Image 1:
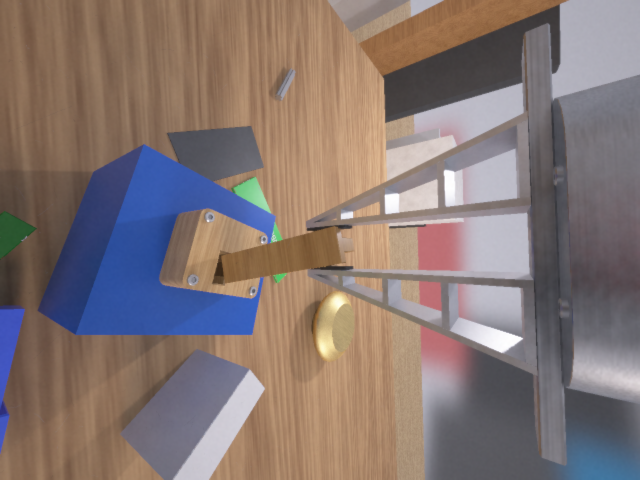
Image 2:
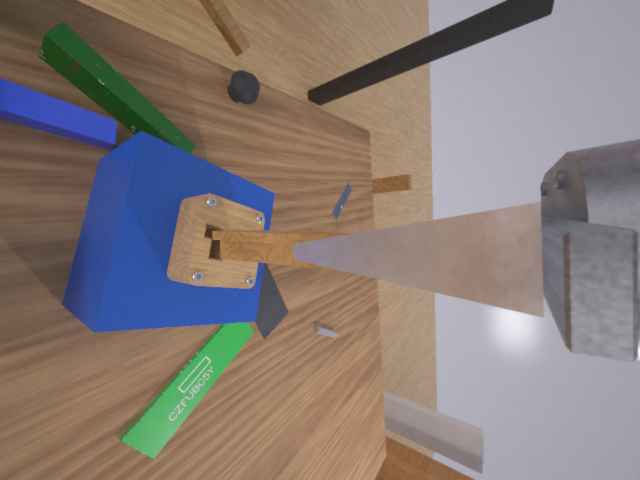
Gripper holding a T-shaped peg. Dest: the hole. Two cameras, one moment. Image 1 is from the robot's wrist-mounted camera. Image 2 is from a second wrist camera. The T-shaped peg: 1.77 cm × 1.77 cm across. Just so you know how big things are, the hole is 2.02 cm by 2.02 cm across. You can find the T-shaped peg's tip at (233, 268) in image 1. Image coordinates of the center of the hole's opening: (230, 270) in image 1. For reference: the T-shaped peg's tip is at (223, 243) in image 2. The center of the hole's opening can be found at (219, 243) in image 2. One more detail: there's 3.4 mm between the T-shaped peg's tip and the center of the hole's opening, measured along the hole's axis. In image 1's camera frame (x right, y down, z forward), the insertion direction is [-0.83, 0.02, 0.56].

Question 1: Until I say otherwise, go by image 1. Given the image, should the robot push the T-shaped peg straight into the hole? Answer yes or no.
No. Tilt the T-shaped peg's tail end 10 degrees toward the bottom of the picture, pivoting on its tip. Turn it 17 degrees clockwise, as seen from its tail end. Move the T-shaped peg 1.2 mm toward the bottom of the picture. Then push it straight in.
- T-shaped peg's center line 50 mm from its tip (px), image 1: (293, 255)
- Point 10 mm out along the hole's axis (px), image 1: (239, 270)
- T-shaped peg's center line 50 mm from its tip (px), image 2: (289, 248)
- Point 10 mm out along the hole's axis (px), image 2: (228, 243)
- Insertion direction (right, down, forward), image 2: [-0.80, -0.02, 0.61]
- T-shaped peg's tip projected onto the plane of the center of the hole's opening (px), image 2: (220, 243)
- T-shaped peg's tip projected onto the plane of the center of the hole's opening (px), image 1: (230, 268)
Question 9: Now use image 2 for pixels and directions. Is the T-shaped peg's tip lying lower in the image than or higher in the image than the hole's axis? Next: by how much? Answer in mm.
Lower, 0.2 mm
